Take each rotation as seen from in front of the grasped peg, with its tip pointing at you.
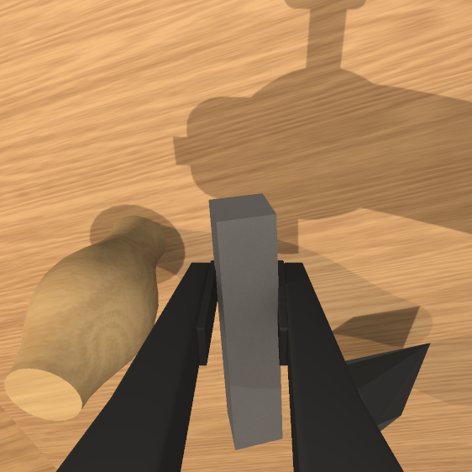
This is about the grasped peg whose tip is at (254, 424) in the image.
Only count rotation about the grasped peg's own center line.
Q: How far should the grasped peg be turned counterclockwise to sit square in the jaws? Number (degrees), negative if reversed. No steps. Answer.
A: +14

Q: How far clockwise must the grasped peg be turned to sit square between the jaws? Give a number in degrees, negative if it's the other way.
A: -14
